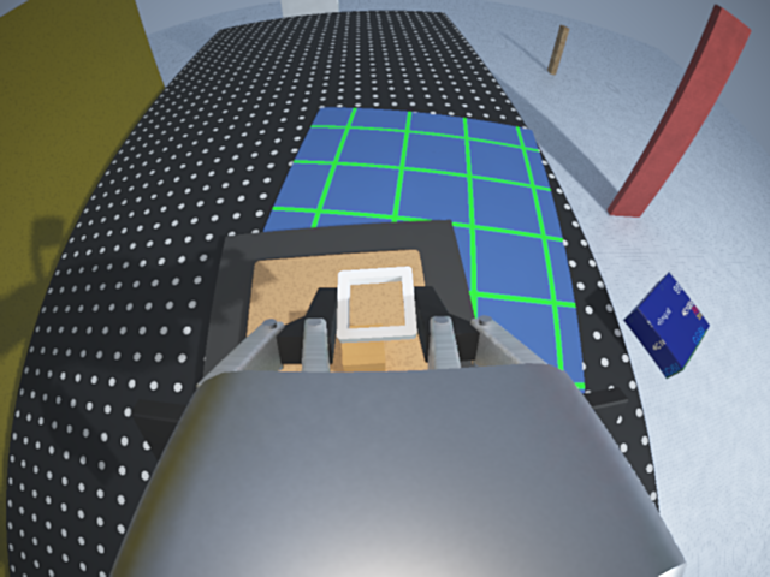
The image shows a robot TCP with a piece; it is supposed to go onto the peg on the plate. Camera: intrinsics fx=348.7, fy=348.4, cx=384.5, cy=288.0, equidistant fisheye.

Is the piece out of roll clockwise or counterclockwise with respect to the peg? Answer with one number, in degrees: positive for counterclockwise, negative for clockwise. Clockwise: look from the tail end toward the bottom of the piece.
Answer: -2.8

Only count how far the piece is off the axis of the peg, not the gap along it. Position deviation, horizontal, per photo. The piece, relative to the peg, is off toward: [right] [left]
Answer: Right

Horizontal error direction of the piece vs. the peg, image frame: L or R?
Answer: R

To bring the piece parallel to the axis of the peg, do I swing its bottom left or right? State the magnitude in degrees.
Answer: 4.3 deg left
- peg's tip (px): (362, 344)
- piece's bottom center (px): (376, 306)
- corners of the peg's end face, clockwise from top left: (341, 326), (382, 323), (385, 362), (342, 365)
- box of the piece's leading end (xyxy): [339, 272, 416, 343]
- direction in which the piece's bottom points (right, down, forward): [0.06, 0.49, 0.87]
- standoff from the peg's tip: 40 mm
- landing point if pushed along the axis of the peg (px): (377, 342)
